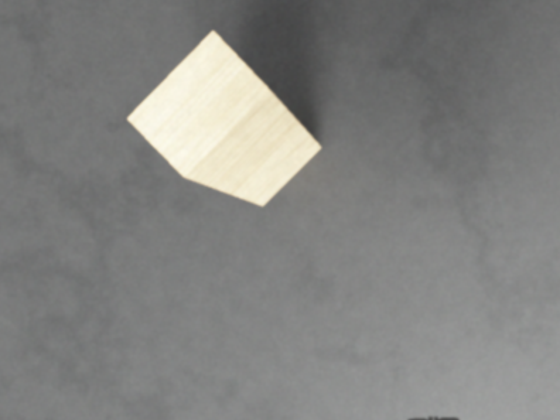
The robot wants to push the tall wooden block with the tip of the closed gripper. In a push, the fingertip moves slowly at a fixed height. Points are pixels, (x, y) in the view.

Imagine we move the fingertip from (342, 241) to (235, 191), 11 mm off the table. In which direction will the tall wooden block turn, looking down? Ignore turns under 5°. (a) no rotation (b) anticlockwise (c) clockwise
c
